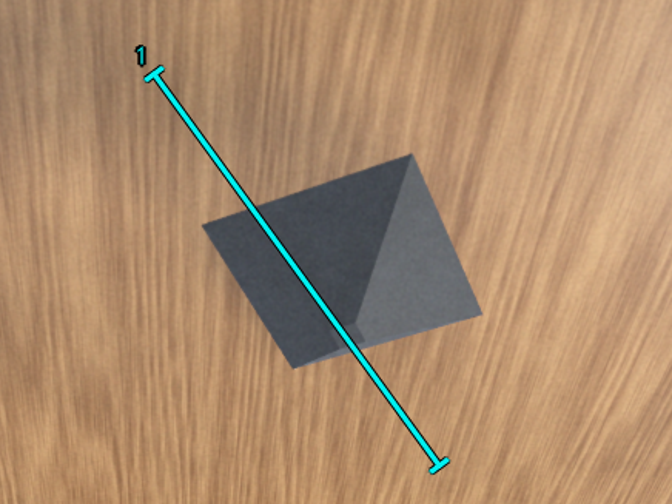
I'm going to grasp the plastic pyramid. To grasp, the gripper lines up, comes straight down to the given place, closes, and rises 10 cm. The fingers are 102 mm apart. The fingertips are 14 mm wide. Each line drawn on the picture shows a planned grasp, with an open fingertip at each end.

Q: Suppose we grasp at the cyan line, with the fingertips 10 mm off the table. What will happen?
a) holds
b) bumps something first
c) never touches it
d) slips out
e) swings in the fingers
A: d
